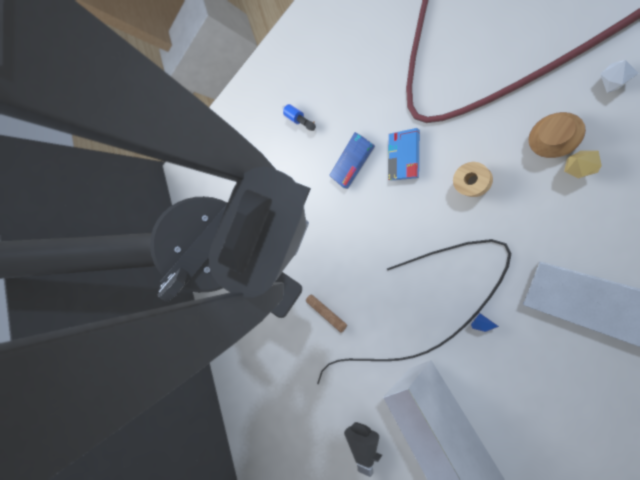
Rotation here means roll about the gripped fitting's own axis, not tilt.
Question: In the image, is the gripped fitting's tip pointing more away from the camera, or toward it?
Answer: Away
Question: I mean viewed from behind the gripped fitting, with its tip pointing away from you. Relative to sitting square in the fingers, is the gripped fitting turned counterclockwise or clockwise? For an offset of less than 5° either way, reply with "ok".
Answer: Clockwise
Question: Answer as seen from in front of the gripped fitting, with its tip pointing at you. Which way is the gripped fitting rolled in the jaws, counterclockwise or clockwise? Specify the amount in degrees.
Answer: 23° counterclockwise
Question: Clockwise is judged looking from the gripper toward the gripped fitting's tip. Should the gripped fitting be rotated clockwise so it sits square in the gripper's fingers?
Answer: No
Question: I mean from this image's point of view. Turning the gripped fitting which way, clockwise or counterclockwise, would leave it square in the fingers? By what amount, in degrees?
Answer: 23° counterclockwise
